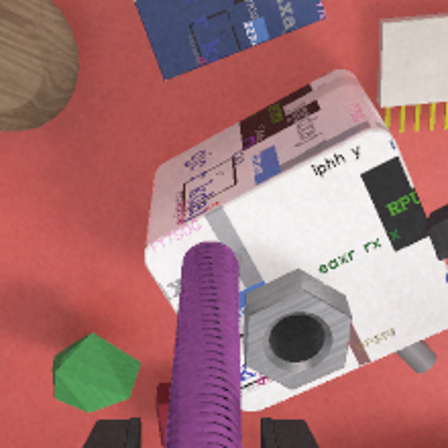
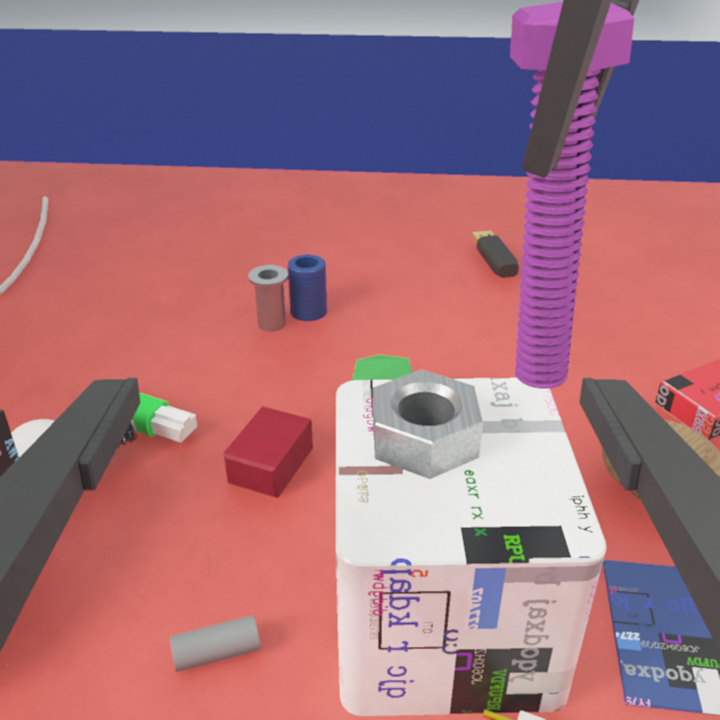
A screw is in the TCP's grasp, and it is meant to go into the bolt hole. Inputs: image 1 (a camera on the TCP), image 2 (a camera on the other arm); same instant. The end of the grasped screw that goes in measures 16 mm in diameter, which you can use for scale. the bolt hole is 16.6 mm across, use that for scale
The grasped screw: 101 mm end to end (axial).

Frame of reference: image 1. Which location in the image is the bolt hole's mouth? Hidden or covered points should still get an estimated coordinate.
(297, 342)

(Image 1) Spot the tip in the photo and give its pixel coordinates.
(210, 265)

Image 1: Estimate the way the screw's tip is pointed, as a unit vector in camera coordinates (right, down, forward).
[0.03, -0.63, 0.78]

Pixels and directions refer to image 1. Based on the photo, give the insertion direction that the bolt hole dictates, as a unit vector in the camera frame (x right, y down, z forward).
[0.00, -0.57, 0.82]

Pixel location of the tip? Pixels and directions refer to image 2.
(540, 375)

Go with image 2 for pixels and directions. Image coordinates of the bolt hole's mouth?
(426, 403)

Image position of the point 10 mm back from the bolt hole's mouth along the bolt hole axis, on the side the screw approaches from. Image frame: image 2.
(428, 375)

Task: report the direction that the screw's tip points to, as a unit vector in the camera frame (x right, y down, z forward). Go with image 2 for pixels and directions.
[0.05, 0.85, 0.52]

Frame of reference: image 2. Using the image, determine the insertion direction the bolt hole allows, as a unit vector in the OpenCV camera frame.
[0.00, 0.82, 0.57]

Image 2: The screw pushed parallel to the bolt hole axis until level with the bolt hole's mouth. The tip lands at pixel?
(540, 380)

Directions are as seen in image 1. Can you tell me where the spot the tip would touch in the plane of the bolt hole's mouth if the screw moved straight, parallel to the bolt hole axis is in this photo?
(210, 262)

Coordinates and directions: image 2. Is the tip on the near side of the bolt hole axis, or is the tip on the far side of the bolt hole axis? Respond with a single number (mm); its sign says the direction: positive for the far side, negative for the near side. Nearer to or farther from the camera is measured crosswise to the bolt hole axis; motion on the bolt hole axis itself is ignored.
17.5

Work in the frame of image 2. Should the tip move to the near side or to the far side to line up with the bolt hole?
near side

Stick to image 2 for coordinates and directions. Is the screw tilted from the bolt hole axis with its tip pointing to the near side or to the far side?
near side

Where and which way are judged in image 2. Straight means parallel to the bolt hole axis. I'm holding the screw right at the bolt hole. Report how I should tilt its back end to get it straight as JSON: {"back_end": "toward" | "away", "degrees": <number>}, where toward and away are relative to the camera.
{"back_end": "toward", "degrees": 3}

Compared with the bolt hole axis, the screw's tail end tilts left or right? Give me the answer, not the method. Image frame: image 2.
left

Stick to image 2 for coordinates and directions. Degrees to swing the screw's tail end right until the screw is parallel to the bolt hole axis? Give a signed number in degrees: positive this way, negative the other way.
3

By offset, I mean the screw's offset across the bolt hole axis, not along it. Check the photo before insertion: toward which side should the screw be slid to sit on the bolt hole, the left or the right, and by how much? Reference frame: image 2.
The left, 32.1 mm

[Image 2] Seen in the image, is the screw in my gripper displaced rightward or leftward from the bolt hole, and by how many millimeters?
Rightward, 32.1 mm
